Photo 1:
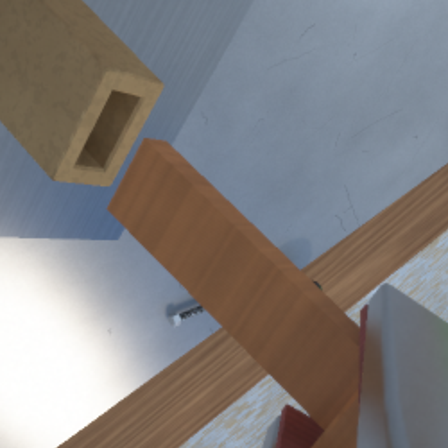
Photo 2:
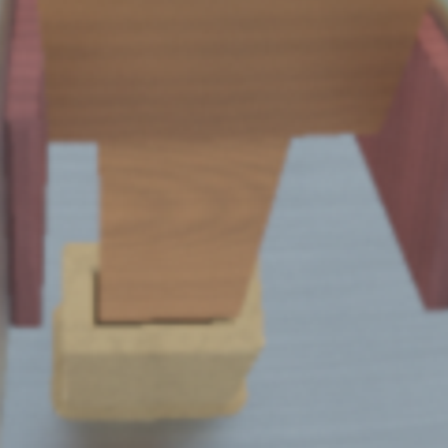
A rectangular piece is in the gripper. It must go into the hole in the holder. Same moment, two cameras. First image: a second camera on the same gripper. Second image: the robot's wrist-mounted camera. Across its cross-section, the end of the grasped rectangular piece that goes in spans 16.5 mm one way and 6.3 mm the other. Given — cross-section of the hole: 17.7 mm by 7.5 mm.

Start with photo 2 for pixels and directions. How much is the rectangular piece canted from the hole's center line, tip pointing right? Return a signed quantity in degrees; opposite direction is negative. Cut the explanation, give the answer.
2
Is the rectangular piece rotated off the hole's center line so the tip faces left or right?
Right
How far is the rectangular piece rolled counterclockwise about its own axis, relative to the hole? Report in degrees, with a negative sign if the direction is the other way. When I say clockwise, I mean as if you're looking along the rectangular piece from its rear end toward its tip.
0
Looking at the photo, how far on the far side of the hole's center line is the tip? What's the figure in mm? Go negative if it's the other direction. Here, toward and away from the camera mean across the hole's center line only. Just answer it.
-3.8
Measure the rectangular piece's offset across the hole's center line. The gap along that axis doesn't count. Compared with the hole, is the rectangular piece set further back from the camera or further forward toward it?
Further forward
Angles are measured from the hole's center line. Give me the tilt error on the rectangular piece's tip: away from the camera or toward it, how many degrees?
Toward the camera, 3°
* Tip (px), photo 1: (136, 175)
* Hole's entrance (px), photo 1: (109, 132)
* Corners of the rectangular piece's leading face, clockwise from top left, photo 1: (143, 137), (166, 140), (129, 209), (106, 209)
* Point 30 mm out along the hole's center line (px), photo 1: (199, 230)
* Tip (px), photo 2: (169, 295)
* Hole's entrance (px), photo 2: (161, 297)
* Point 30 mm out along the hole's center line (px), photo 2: (177, 221)
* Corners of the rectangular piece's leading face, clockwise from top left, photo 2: (99, 272), (236, 269), (239, 316), (99, 321)
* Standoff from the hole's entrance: 14.0 mm
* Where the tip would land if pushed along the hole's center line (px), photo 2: (162, 324)
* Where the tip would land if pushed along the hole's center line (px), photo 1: (94, 129)
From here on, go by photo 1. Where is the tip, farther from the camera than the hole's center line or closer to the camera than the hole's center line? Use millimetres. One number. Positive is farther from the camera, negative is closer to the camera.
-3.4
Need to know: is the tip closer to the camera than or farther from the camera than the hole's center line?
Closer
